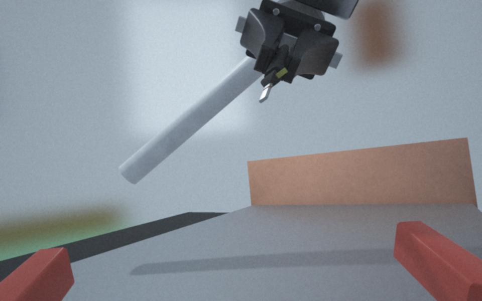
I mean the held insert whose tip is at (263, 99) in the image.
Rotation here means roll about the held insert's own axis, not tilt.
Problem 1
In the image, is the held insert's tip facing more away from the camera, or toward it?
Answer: Toward
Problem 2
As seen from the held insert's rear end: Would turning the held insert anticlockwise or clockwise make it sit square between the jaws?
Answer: Clockwise
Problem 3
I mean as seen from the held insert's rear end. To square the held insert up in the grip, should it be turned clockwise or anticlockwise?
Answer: Clockwise
